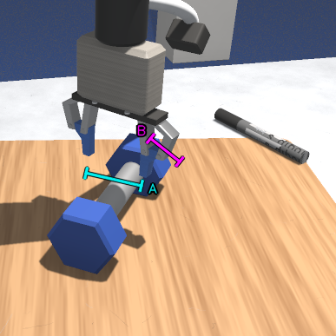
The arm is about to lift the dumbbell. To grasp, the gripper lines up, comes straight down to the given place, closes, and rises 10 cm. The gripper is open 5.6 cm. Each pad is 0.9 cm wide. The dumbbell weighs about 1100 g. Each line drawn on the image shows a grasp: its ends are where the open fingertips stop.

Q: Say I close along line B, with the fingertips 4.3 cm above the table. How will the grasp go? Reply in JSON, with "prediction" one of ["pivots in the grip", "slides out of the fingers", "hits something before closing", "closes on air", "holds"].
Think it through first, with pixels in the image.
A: Open fingertips: (150, 138) and (179, 161)
Way in: clear.
The fingers overlap it by 0.9 cm from their tips.
They meet a corner or a slope.
That's too steep for friction to hold.
Answer: {"prediction": "slides out of the fingers"}
